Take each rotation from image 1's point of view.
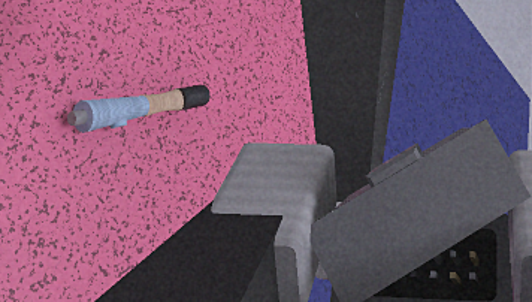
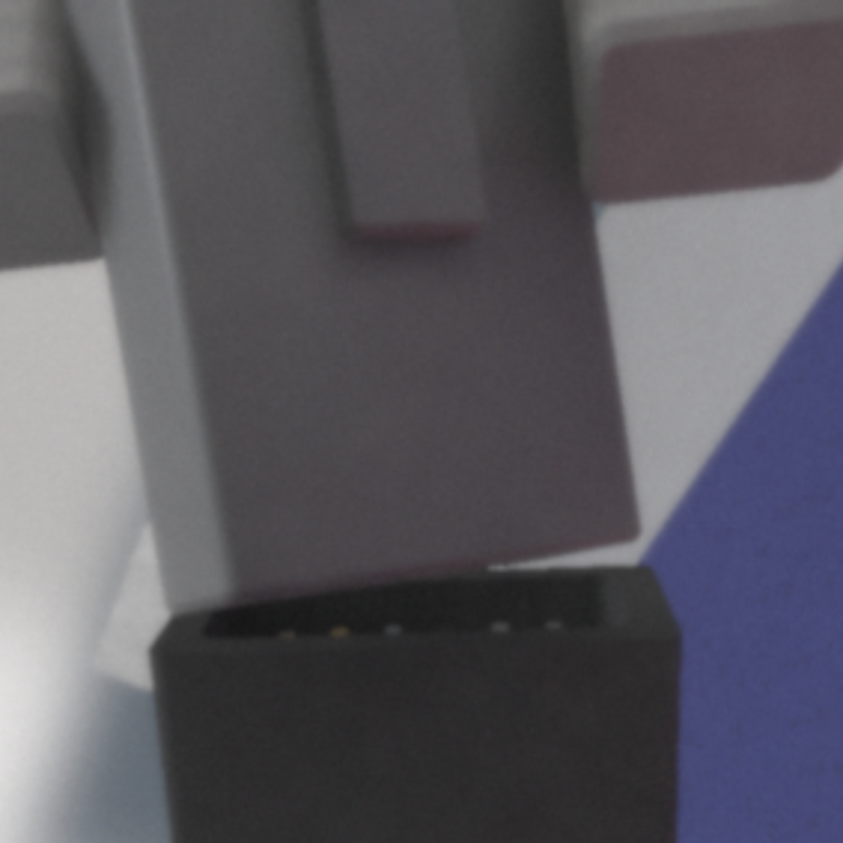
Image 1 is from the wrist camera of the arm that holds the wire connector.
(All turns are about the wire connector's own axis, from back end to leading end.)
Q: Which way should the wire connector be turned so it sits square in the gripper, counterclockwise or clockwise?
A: clockwise
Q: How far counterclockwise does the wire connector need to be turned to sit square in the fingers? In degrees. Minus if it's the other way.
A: -31
